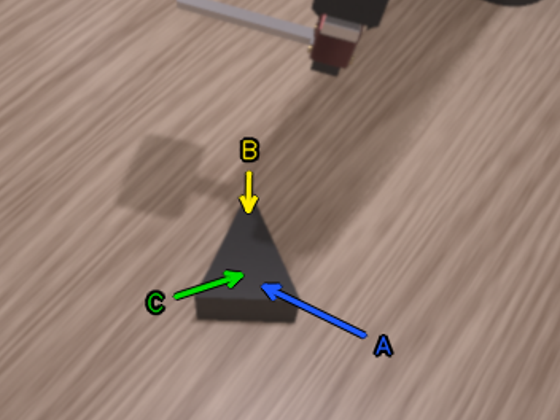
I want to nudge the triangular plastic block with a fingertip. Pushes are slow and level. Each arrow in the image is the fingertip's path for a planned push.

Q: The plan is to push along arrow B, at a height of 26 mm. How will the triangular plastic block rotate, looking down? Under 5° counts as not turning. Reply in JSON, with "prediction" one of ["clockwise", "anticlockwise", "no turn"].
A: {"prediction": "no turn"}

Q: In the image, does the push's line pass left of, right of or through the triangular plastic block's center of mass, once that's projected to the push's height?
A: Through it

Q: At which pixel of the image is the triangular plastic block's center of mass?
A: [247, 271]

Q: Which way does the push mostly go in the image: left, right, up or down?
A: down
